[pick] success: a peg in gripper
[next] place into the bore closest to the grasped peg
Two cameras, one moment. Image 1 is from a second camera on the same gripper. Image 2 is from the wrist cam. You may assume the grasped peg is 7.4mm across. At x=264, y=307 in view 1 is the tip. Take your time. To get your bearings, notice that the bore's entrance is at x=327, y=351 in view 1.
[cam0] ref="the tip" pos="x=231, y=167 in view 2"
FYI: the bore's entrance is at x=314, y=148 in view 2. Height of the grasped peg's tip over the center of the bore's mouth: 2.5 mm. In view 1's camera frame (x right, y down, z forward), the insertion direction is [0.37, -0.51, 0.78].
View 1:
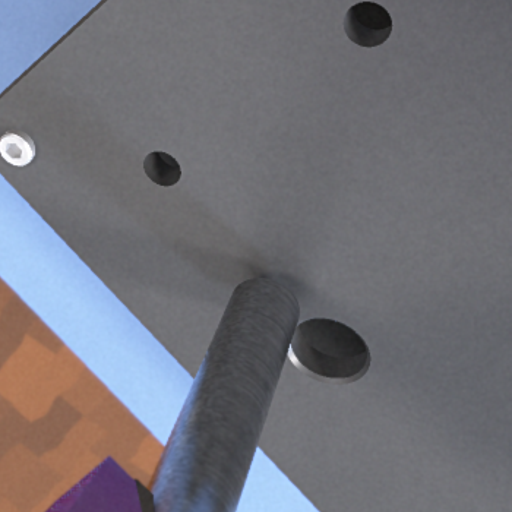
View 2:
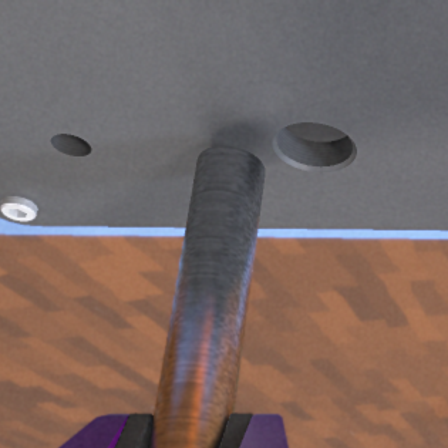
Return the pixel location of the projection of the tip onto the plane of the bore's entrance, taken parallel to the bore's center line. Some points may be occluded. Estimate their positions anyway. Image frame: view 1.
x=271, y=292
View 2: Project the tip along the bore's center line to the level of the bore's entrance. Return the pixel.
x=233, y=148
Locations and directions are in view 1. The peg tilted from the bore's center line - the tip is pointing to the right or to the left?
Left
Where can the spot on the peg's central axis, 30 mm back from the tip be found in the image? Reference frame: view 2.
x=194, y=416
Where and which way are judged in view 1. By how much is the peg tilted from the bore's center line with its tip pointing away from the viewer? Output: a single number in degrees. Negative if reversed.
4
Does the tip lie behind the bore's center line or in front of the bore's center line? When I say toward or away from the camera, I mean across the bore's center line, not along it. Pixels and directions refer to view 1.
In front
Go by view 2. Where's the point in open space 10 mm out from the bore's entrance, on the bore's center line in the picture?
x=308, y=226
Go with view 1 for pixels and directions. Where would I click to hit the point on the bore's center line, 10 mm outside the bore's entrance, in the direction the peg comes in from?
x=304, y=417
